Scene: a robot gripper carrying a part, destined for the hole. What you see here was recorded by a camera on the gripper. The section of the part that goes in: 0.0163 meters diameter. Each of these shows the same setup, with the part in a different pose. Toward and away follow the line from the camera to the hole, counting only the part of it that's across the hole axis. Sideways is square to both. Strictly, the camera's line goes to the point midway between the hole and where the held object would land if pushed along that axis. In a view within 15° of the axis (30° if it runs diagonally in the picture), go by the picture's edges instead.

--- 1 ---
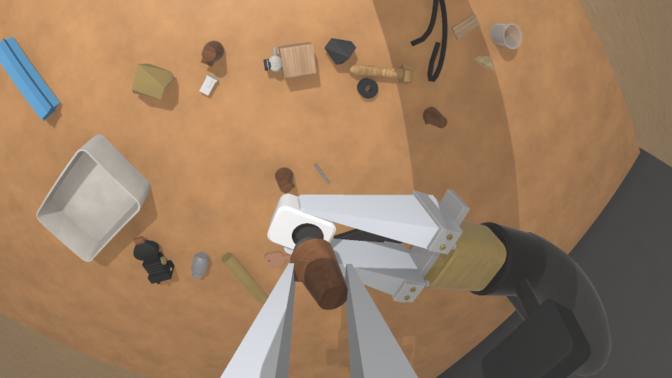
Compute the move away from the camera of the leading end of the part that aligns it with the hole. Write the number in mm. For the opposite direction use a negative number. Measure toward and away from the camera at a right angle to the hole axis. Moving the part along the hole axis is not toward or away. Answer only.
0
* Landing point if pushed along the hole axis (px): (308, 237)

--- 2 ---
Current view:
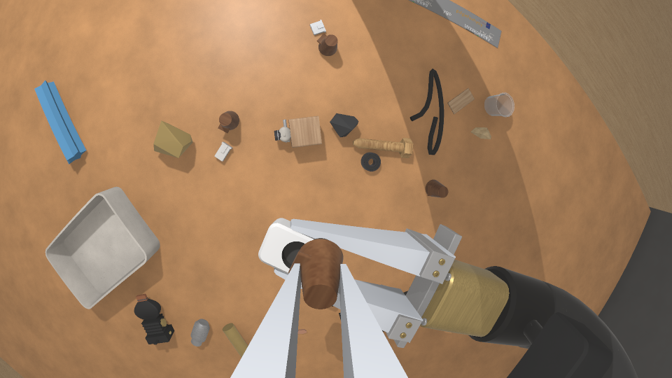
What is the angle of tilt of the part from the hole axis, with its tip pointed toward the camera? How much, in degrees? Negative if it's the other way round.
+14
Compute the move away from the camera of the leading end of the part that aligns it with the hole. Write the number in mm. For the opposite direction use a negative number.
+10
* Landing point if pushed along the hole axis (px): (321, 246)

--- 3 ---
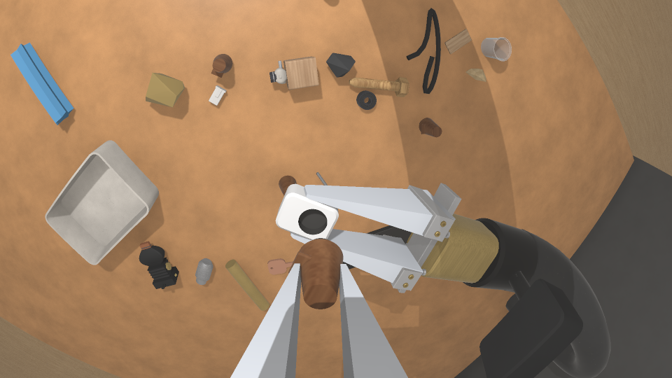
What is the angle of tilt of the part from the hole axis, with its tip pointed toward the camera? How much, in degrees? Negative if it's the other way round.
0
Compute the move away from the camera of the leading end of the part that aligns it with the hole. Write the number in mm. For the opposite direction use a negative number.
-2
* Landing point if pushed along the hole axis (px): (320, 225)

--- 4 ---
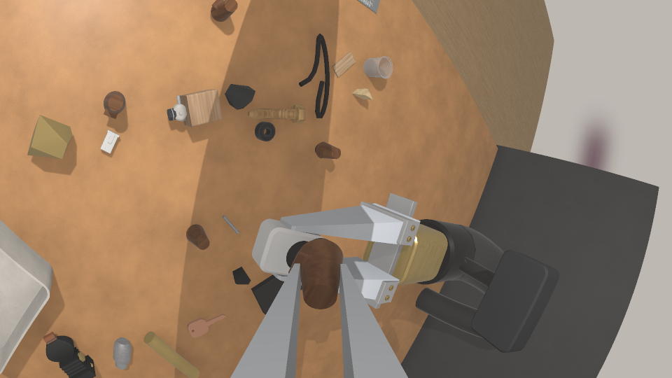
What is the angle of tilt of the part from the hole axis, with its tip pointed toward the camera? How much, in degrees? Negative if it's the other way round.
-14
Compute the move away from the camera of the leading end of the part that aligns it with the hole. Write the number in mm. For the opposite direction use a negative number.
-3
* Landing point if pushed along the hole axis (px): (315, 246)

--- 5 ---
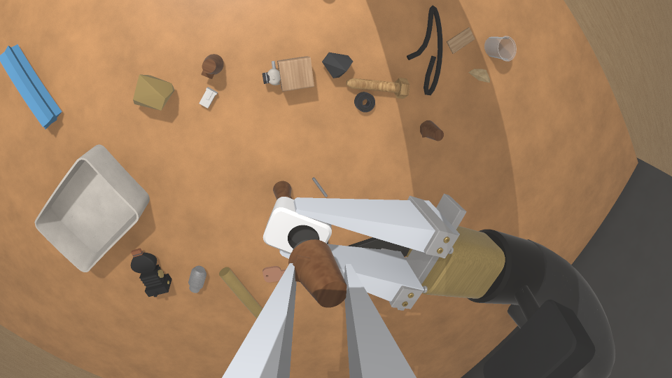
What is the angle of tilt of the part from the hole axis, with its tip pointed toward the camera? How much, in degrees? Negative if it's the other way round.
-4
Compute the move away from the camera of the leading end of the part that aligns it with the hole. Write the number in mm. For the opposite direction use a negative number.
-2
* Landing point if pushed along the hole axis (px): (306, 242)

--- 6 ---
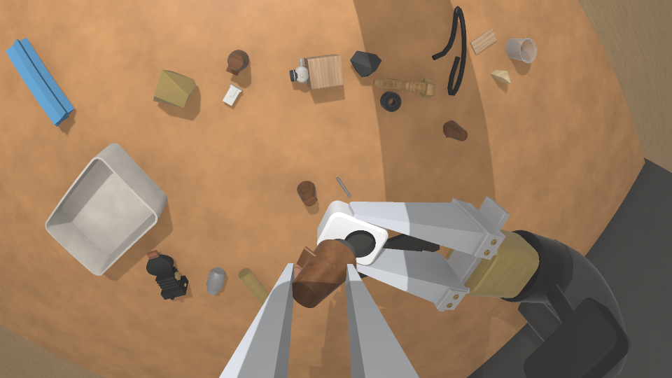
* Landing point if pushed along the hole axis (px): (341, 245)

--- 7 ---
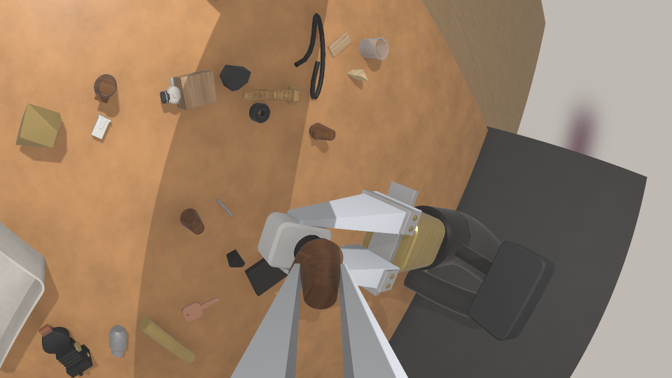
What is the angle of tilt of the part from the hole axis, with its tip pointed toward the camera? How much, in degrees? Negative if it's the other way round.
-19
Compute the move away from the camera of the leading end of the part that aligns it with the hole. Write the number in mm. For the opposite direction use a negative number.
-3
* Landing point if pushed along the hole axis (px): (316, 247)

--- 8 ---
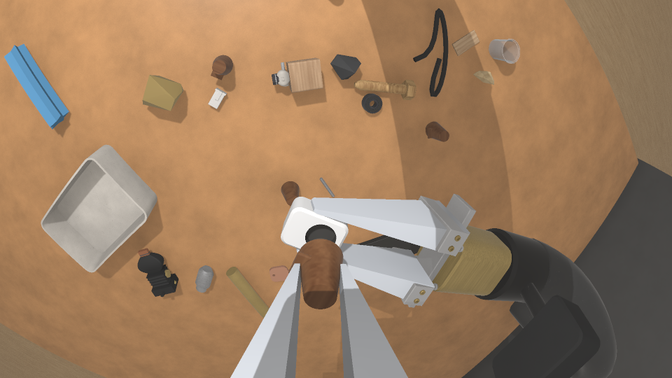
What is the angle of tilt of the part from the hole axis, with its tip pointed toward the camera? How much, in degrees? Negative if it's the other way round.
0
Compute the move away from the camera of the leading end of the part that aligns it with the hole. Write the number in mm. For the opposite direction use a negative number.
0
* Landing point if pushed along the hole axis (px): (320, 238)
